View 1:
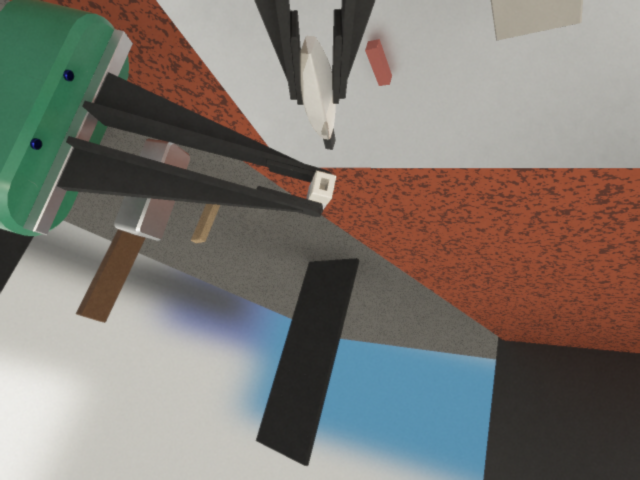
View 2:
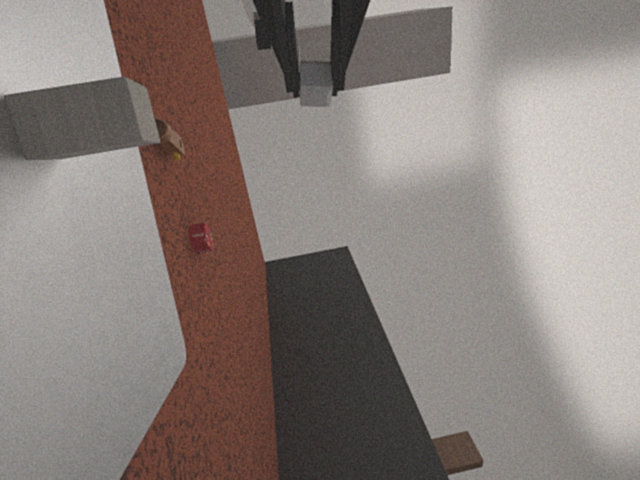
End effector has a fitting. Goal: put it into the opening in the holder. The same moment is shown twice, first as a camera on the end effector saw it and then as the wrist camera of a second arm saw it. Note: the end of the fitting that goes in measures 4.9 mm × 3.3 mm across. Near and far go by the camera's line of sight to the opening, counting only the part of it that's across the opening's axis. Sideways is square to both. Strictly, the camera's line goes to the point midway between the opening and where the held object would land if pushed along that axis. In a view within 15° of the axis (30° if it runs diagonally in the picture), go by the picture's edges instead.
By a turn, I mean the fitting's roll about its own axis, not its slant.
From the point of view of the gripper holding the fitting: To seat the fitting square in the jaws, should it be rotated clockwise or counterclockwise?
counterclockwise

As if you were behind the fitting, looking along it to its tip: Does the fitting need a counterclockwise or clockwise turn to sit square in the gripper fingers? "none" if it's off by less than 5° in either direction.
counterclockwise

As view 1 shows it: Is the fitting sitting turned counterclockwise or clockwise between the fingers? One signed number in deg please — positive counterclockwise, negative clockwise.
-17

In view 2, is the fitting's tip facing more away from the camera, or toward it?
toward
